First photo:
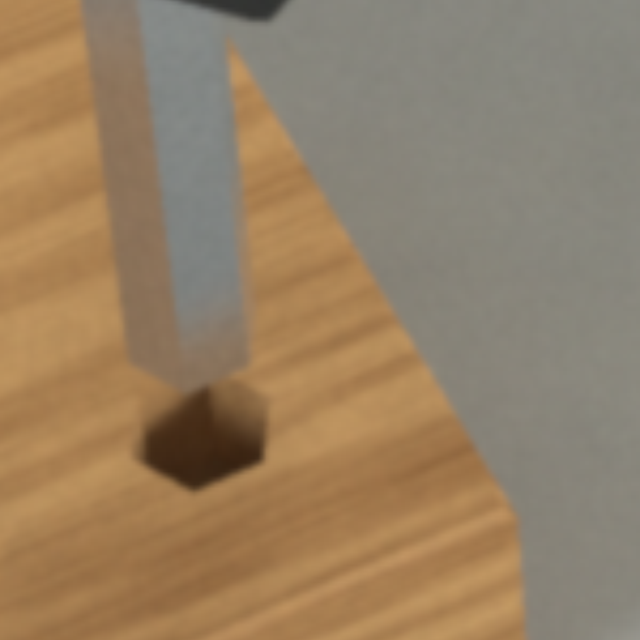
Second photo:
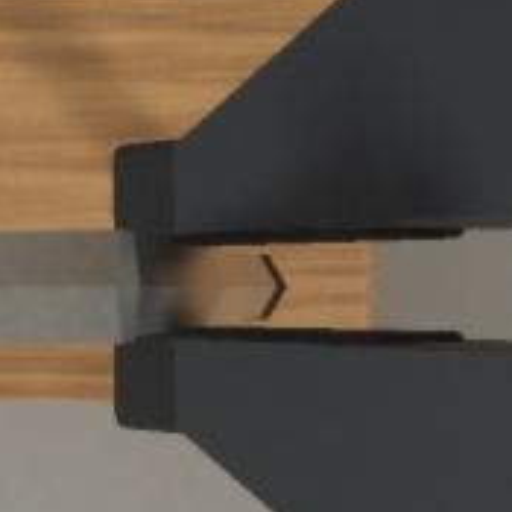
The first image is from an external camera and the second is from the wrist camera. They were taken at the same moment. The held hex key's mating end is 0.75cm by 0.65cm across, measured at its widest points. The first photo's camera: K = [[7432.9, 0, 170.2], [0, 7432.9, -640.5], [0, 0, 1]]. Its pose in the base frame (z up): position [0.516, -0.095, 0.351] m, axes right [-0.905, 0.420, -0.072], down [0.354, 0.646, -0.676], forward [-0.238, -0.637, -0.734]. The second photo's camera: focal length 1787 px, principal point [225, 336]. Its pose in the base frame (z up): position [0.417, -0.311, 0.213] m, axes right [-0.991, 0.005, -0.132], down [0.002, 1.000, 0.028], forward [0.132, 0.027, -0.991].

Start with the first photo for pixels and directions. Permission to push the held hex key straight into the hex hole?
Yes. It's lined up and straight, so guide it straight in.
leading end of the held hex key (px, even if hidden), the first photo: [192, 340]
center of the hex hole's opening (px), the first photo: [200, 427]
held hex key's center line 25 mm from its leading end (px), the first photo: [158, 54]
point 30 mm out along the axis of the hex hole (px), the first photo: [159, 90]
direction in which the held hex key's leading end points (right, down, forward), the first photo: [0.07, 0.68, 0.73]
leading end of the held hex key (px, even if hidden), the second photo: [242, 286]
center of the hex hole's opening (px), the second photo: [249, 286]
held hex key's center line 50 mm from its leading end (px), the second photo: [163, 286]
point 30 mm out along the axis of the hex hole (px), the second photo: [211, 286]
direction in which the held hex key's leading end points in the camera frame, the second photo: [0.13, -0.03, 0.99]
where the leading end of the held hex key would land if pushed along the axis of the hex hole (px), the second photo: [250, 286]
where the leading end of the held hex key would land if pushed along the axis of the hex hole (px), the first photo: [202, 425]
